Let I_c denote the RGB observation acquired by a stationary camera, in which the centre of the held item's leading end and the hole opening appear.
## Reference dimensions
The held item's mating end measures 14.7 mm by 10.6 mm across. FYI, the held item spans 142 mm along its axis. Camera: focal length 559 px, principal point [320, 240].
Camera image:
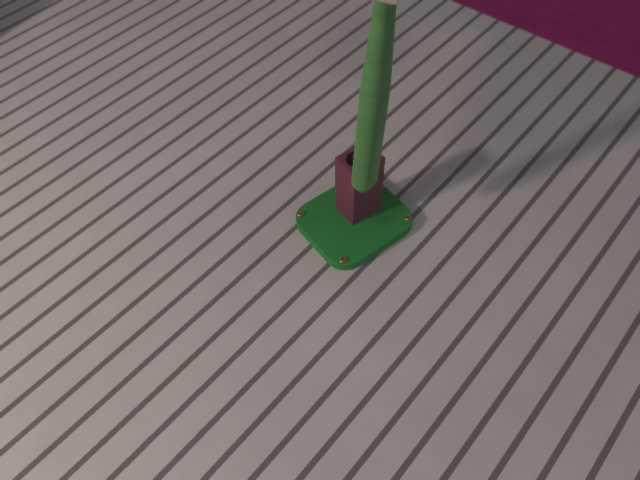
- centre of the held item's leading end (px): [363, 186]
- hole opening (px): [360, 157]
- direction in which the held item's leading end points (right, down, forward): [-0.02, 0.63, 0.77]
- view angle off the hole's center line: 44.3°
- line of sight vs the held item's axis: 45.1°
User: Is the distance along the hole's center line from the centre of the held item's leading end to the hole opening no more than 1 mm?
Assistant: yes
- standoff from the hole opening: 0.6 mm
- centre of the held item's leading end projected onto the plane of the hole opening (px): [363, 187]
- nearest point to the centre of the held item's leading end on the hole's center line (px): [360, 156]
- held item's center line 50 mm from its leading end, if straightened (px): [368, 108]
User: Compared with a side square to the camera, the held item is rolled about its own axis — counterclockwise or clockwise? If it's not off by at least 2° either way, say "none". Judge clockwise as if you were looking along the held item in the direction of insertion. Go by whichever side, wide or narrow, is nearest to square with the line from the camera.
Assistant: clockwise
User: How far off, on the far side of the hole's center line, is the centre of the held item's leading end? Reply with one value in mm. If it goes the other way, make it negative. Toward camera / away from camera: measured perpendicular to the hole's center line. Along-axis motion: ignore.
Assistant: -20.5
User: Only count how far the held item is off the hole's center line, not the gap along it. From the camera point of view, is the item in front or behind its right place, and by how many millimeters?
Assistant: In front, 20.5 mm
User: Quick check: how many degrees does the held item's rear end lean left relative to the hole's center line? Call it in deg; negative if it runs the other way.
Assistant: -2.6
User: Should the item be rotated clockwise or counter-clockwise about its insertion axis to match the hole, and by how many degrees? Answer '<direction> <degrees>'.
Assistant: clockwise 15.5
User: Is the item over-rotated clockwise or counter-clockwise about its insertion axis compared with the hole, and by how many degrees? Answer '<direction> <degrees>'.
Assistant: counter-clockwise 15.5
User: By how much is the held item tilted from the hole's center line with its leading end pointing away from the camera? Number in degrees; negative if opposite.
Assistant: -3.7
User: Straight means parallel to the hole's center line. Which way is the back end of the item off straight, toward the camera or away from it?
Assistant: Away from the camera, by 3.7°.
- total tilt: 4.5°
